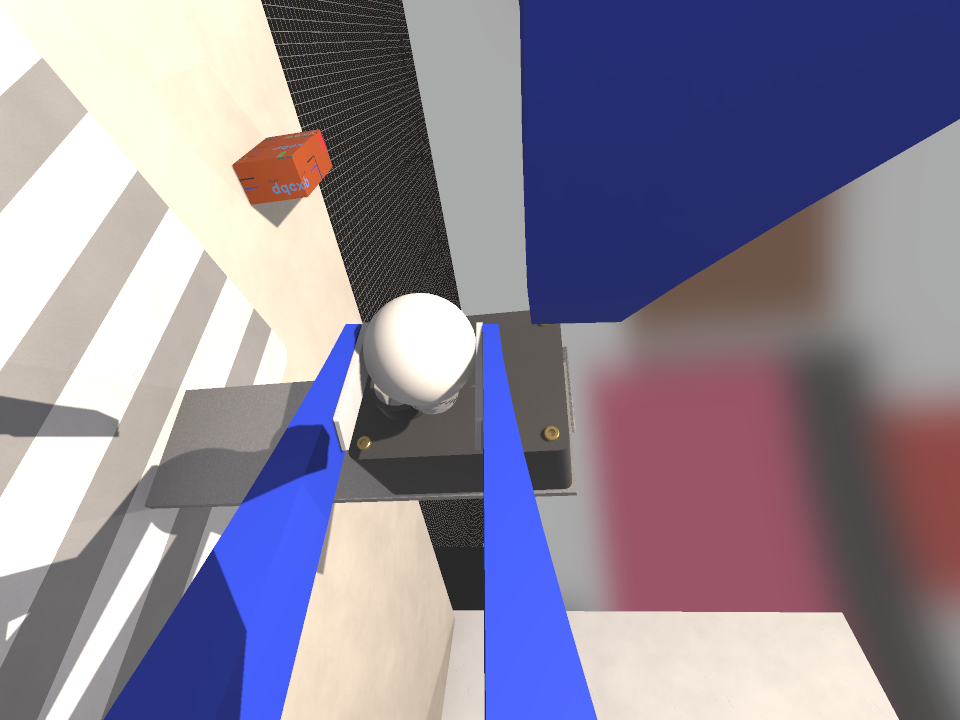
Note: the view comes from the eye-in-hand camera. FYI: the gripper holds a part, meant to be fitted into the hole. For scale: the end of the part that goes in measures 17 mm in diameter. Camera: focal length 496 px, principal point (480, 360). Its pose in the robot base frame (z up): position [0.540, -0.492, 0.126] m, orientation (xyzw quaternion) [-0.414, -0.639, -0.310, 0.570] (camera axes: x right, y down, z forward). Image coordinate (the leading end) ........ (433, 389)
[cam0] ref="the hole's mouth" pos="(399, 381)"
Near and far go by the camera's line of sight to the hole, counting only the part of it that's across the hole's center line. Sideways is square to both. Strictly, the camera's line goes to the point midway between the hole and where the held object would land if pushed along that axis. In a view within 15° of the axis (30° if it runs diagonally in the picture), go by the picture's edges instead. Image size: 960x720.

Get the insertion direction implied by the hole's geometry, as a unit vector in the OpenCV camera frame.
[0.18, 0.51, 0.84]
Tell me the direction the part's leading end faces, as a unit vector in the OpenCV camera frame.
[0.00, 0.34, 0.94]
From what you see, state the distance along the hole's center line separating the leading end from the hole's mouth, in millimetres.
9
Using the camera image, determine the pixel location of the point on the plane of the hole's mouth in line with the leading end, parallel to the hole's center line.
(439, 401)
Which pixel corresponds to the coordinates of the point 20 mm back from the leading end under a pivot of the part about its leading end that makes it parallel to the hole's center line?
(415, 357)
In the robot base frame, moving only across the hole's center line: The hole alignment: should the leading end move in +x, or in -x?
-x
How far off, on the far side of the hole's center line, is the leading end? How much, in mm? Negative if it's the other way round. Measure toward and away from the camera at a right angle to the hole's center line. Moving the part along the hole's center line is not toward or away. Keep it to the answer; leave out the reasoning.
-15
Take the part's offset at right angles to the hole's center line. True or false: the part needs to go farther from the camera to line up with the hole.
True
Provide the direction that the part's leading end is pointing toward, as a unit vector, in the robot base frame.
[-0.14, 0.97, -0.18]
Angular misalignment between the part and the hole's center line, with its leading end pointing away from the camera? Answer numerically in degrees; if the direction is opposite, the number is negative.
15
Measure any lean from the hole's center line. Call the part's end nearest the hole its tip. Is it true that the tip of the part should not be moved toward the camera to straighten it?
No
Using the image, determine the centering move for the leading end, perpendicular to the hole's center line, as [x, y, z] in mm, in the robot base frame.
[-8.6, 0.4, -14.6]
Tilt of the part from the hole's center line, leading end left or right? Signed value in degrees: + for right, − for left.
-3
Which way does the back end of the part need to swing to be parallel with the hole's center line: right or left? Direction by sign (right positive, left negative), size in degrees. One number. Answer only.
-3
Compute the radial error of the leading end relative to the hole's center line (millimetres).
17
